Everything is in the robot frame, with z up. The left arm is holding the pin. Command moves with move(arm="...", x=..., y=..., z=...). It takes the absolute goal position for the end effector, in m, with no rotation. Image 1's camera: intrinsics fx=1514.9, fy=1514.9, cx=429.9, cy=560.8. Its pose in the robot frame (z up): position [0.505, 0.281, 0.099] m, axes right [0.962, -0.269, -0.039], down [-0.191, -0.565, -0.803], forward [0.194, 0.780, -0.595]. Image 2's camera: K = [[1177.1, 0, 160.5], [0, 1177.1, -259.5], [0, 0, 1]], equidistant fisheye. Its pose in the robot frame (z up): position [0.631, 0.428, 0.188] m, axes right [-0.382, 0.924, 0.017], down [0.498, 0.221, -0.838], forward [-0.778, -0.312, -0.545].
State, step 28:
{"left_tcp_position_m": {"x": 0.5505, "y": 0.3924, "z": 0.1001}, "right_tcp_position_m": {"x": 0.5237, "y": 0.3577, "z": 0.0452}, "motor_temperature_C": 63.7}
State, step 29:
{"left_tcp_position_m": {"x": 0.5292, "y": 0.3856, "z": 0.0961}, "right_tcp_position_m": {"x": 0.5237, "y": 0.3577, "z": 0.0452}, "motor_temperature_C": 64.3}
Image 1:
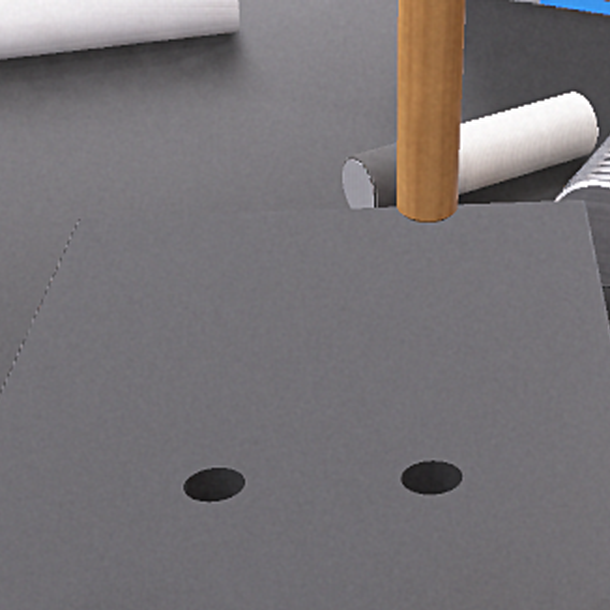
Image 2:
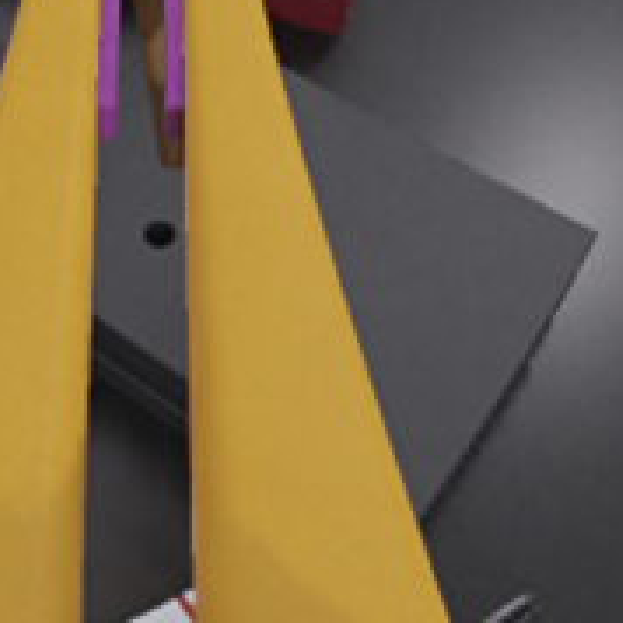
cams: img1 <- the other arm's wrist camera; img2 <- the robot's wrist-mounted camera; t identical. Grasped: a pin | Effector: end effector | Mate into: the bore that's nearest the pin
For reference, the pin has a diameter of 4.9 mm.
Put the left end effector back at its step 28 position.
move(arm="left", x=0.5505, y=0.3924, z=0.1001)
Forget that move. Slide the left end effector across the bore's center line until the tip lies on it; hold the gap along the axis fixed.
move(arm="left", x=0.5279, y=0.3829, z=0.0961)
